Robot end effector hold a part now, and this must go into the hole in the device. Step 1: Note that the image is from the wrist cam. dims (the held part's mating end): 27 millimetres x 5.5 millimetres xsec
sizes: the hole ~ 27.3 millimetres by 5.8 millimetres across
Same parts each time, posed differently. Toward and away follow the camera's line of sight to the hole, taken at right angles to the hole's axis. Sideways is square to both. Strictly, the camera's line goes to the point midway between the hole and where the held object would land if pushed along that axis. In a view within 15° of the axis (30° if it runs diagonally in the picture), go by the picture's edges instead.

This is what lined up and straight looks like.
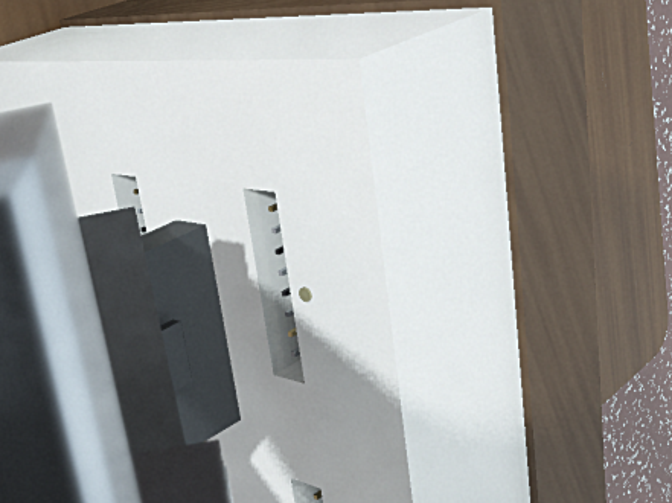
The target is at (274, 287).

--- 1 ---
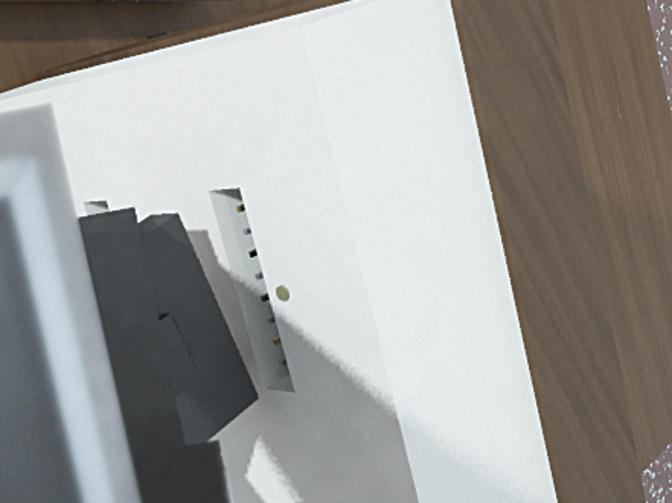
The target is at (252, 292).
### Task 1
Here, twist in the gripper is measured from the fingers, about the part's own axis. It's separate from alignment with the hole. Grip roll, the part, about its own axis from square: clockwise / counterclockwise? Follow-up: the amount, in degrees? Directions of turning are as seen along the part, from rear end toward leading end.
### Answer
8° counterclockwise
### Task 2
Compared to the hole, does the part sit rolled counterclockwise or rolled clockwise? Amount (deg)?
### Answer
0°
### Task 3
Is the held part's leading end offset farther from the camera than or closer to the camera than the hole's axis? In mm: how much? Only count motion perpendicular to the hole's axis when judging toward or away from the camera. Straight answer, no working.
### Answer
3.6 mm farther

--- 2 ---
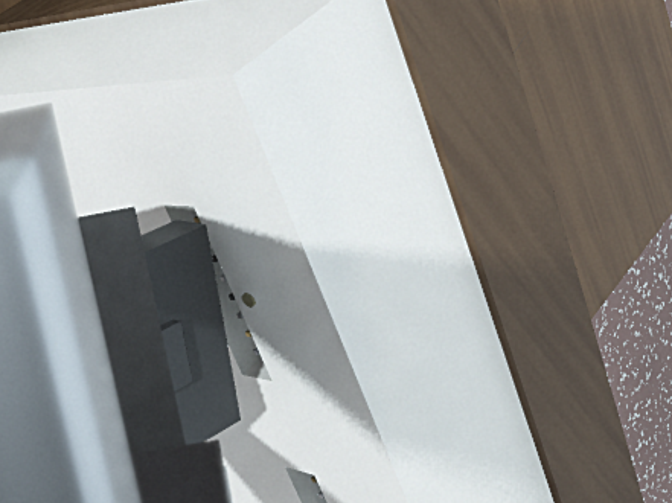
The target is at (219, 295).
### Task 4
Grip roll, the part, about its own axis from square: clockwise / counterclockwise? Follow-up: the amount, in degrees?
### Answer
0°
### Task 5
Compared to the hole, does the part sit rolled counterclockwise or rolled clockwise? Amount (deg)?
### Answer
4° clockwise
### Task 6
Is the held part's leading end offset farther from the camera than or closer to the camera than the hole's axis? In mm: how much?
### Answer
0.8 mm closer

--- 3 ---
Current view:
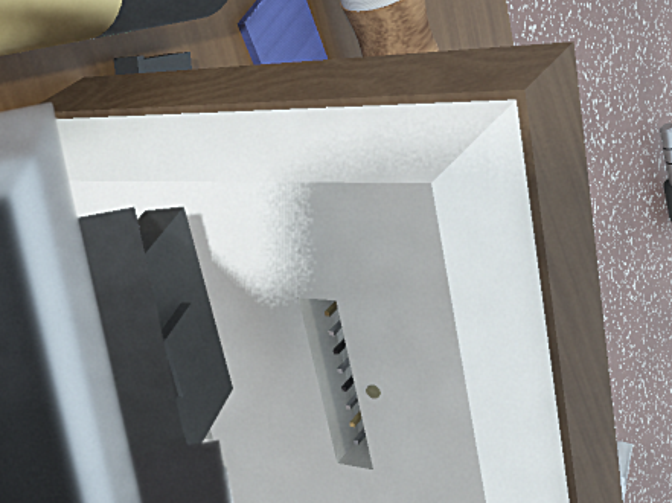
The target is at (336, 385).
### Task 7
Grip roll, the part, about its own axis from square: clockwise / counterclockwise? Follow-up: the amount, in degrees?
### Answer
2° counterclockwise
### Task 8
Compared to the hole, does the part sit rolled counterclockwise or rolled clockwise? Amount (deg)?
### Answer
0°

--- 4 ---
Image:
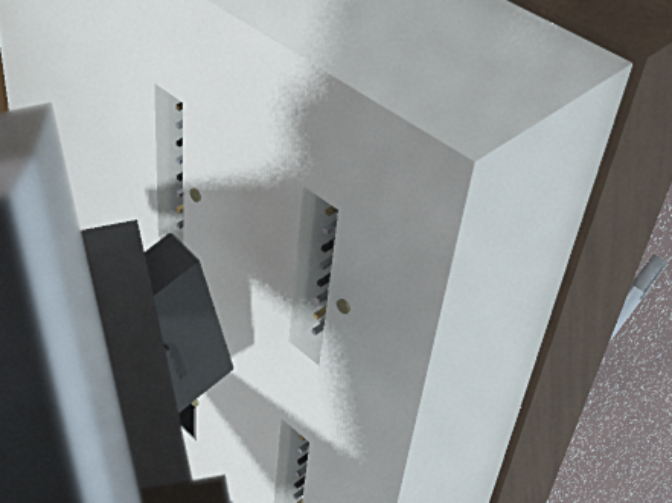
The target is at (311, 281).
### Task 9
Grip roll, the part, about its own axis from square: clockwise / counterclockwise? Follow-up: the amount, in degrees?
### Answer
32° clockwise
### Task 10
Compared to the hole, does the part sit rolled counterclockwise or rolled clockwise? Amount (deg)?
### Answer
4° clockwise
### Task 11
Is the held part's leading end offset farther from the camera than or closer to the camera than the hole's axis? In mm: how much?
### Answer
3.0 mm farther
